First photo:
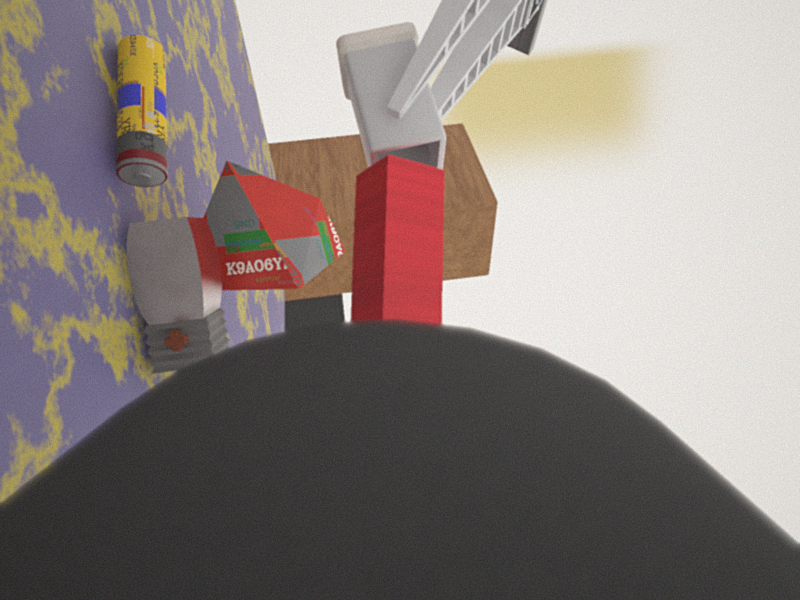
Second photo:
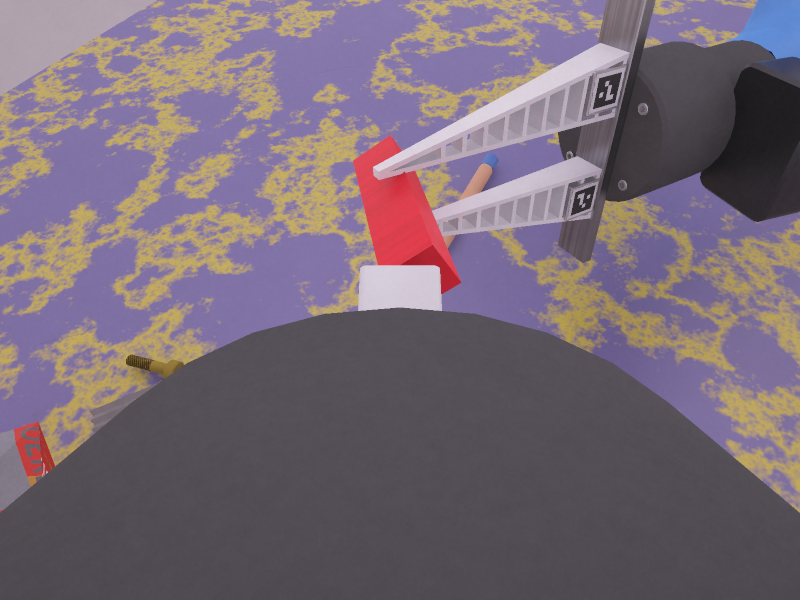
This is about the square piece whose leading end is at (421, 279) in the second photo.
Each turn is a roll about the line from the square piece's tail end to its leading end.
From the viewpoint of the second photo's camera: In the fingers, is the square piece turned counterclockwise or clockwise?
Counterclockwise

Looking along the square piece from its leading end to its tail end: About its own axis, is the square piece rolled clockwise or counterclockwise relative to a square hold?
Counterclockwise

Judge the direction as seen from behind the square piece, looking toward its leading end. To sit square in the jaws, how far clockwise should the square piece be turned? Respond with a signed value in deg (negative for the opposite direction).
-31
